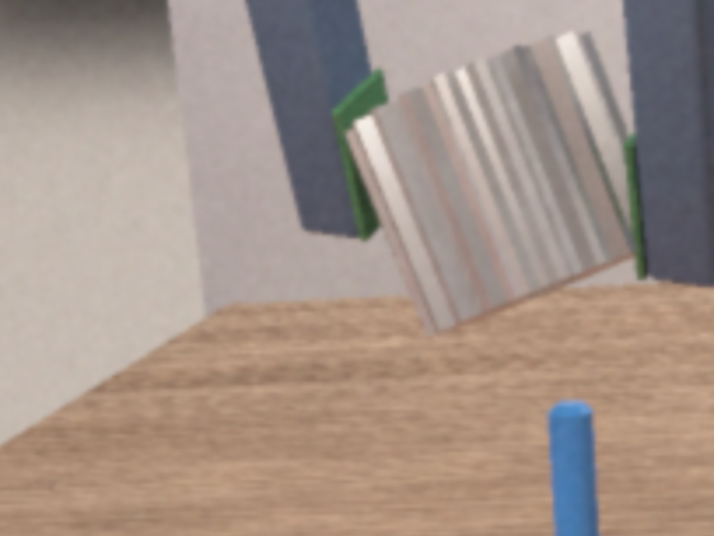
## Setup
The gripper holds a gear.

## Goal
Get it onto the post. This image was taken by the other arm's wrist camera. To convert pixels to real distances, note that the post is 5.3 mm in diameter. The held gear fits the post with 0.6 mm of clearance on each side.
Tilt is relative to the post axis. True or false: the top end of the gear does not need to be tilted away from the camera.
True
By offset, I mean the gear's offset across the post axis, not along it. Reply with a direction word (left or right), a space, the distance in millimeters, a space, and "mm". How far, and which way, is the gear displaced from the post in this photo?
left 1.7 mm
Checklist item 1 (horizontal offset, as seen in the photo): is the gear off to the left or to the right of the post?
Left
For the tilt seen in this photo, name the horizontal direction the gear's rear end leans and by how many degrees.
Left, 19°
